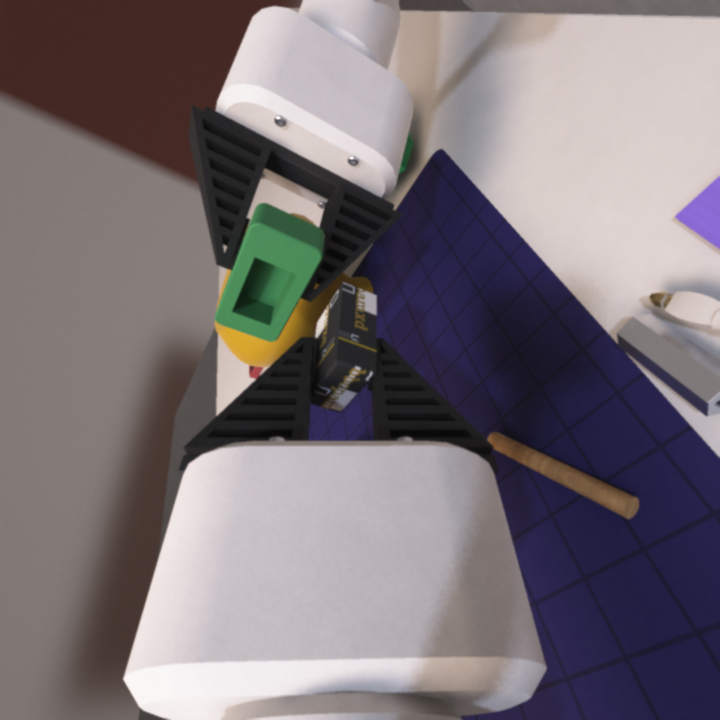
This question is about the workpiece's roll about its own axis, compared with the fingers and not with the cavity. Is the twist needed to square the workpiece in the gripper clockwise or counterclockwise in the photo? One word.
counterclockwise
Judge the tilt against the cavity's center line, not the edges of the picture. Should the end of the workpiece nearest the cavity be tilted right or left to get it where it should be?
left
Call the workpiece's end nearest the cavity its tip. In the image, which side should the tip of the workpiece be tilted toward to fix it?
Left
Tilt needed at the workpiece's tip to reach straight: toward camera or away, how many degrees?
Away, 4°
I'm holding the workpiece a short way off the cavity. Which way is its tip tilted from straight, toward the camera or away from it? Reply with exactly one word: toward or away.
toward
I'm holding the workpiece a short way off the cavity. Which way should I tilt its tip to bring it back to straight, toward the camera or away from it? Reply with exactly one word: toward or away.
away
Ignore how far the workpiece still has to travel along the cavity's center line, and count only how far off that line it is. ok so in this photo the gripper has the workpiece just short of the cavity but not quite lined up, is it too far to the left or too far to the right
too far to the right
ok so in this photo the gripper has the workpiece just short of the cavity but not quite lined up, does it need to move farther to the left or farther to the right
farther to the left
